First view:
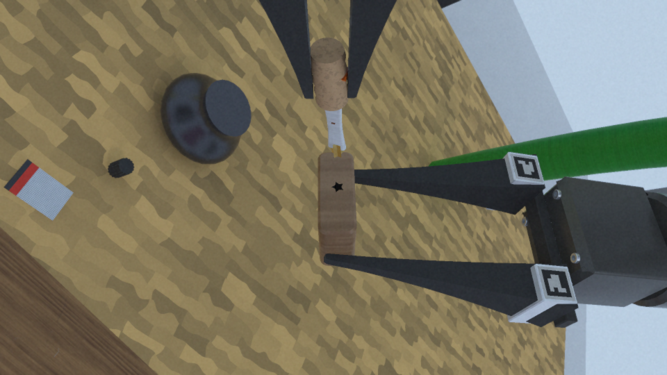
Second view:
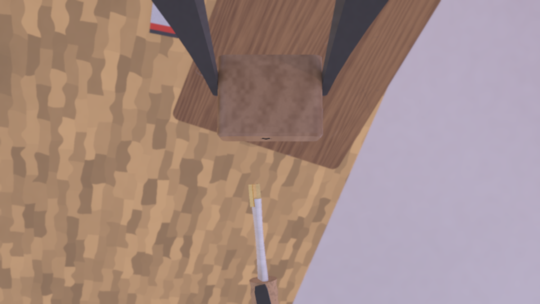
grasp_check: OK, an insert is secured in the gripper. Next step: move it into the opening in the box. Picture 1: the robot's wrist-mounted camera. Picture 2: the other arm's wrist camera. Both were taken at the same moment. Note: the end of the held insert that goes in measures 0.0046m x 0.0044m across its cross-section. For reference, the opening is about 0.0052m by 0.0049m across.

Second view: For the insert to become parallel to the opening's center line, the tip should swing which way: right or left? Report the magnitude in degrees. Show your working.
Tip at (254, 184)
30 mm back along its center line: (261, 262)
If it were straight, that would be at (254, 263)
The difference has a component of 7.2 px right
At about 2.63 px/mm, that's 7.2 / 2.63 = 2.7 mm
Its tail end leans asin(2.7 / 30) = 5° that way, so its tip points left
Answer: 5° right

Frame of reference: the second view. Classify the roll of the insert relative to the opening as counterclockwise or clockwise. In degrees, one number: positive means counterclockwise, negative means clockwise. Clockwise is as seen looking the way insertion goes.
-19

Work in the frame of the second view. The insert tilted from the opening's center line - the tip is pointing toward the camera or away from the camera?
toward

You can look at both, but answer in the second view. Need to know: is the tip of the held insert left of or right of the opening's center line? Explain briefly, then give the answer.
Tip at (254, 184), opening at (266, 138)
Gap along the axis ≈ 17.7 mm
Pushed straight in, it lands at (254, 138)
Its miss has a component of 11.2 px left
Scale that way ≈ 2.56 px/mm
Offset = 11.2 / 2.56 = 4.4 mm
Answer: left

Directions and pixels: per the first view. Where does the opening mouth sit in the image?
(337, 186)

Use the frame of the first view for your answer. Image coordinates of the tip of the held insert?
(337, 153)

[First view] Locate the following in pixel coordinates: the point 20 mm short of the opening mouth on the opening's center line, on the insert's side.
(338, 159)

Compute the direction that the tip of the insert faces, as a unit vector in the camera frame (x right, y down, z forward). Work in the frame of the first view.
[0.06, 0.45, 0.89]

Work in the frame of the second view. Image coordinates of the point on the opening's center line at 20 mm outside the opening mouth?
(266, 190)

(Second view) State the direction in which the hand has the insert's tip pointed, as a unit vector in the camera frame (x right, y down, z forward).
[-0.09, -0.99, 0.05]

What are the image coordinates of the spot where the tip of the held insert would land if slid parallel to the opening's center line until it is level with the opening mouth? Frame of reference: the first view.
(337, 178)

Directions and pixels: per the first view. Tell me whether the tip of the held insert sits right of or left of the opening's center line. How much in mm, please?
0.2 mm left

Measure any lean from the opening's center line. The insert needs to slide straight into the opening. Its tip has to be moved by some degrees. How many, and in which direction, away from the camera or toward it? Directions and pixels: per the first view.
5 degrees, toward the camera.

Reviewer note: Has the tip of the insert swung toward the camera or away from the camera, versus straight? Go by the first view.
The tip has swung 5° away from the camera.
